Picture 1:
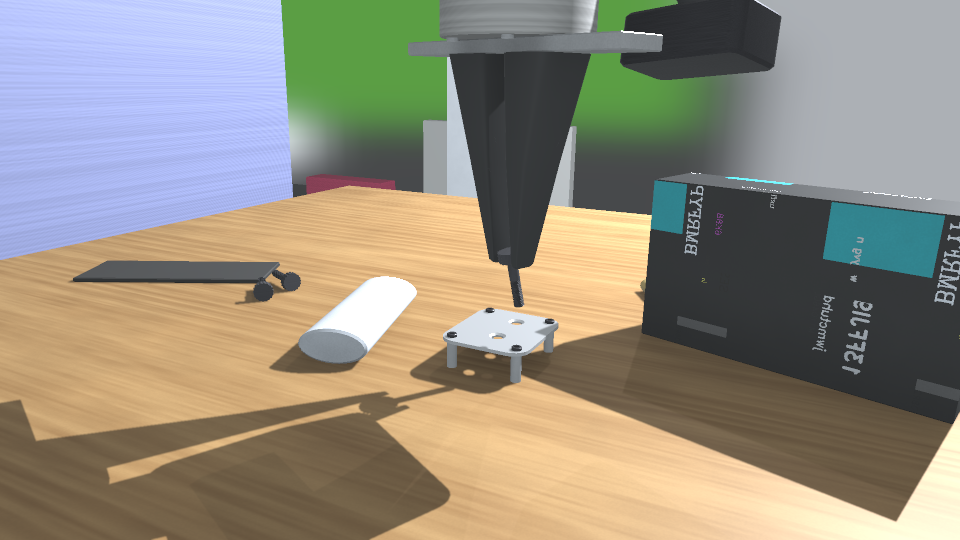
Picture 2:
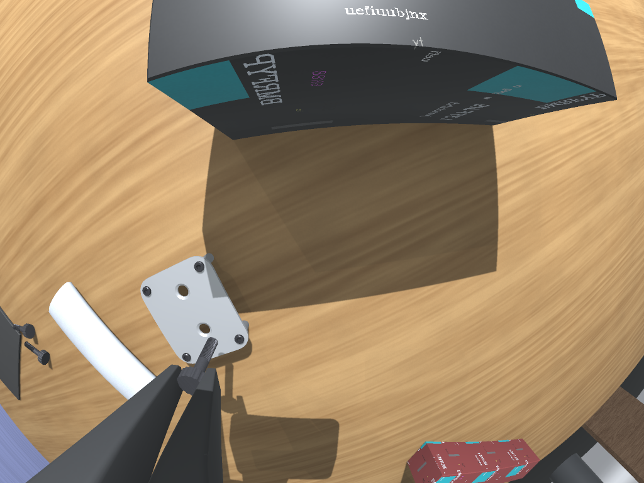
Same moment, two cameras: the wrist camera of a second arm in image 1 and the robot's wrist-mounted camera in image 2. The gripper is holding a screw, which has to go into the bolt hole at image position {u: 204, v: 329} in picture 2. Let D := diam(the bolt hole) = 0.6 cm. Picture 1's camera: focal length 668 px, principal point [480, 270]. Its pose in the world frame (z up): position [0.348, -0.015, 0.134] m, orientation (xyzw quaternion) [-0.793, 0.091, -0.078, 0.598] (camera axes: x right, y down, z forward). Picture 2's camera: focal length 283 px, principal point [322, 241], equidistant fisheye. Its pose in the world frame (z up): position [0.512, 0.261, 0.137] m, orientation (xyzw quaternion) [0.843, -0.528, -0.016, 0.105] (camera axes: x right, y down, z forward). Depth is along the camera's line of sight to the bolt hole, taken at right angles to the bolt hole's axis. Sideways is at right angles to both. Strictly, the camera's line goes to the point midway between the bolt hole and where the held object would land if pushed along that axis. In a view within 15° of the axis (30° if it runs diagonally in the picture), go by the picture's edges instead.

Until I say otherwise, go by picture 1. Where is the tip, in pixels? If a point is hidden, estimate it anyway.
[519, 305]
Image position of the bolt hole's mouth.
[497, 335]
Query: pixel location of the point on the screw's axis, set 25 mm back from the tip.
[510, 255]
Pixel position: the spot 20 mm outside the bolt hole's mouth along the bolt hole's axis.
[498, 296]
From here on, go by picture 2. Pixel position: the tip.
[212, 341]
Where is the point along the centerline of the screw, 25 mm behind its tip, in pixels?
[193, 382]
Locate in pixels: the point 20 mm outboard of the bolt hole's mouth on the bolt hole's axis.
[191, 350]
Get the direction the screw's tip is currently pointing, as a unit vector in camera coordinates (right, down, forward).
[0.01, -0.35, 0.93]
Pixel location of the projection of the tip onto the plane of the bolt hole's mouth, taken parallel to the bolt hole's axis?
[222, 323]
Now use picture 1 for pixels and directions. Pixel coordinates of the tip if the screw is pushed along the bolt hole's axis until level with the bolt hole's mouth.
[518, 340]
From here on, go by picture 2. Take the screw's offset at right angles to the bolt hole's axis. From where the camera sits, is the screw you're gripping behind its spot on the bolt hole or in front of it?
In front
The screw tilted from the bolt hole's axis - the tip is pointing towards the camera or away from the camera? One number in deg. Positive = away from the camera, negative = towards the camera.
-11
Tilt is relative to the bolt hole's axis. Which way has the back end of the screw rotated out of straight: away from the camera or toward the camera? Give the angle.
Away from the camera, 11°
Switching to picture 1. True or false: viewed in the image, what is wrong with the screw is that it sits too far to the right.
True
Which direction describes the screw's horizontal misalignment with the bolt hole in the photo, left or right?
Right
